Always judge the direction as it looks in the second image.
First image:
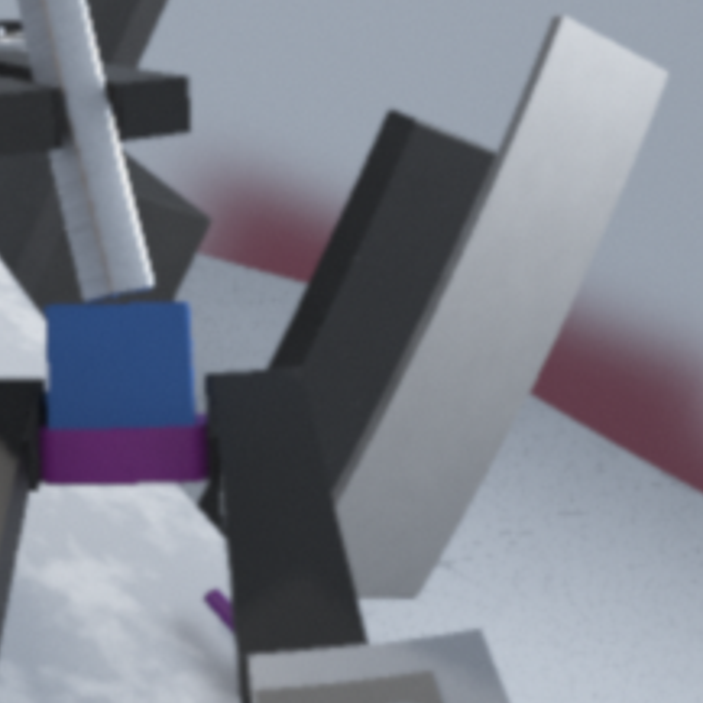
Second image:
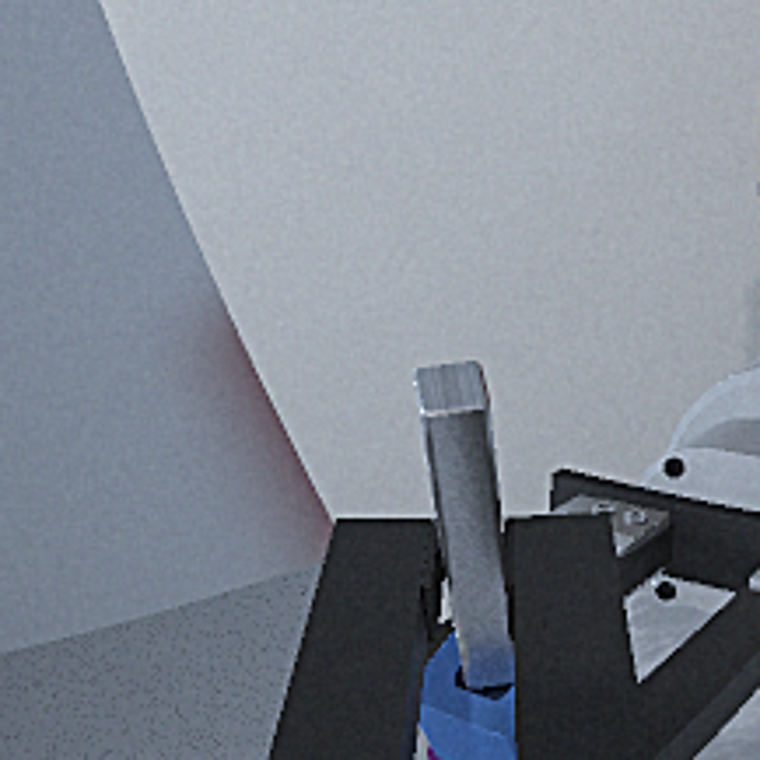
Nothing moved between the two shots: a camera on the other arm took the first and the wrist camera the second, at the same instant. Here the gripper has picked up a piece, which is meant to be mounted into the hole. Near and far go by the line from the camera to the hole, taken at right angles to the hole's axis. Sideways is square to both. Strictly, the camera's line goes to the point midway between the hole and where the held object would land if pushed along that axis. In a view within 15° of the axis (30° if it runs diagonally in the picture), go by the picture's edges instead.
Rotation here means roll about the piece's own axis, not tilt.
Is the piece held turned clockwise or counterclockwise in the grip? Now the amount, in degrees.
Counterclockwise, 9.6°
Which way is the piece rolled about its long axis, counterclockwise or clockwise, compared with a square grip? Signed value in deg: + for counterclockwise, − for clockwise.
9.6
